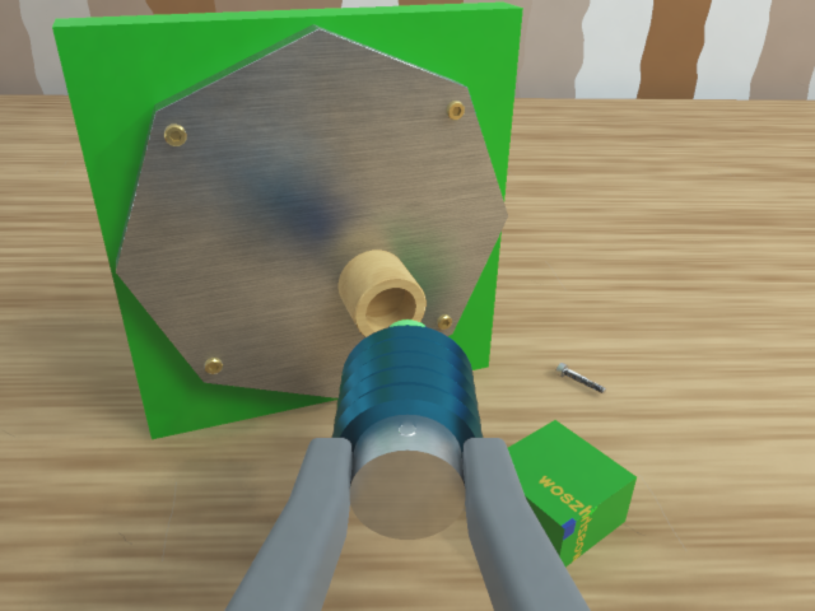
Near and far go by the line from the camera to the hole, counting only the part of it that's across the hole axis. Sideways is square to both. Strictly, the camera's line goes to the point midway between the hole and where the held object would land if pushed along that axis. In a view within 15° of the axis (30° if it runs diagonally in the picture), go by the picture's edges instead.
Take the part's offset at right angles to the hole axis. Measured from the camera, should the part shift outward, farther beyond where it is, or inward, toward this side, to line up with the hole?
Inward
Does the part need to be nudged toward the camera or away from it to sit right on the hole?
Toward it
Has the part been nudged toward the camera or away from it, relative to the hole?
Away from it
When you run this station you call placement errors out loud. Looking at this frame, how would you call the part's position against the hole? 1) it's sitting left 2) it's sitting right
1
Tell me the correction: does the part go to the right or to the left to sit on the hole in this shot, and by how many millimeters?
To the right, 1.0 millimeters
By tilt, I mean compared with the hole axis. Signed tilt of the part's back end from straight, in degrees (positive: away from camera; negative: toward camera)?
-14.0°
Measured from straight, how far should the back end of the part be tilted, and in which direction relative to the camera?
14.0°, away from the camera
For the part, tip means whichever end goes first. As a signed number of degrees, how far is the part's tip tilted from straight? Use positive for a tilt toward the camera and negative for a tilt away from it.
-14.0°
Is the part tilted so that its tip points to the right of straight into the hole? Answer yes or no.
yes
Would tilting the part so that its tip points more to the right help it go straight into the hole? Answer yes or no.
no
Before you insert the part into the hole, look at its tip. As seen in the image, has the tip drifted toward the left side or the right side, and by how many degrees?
The right side, 15.5 degrees
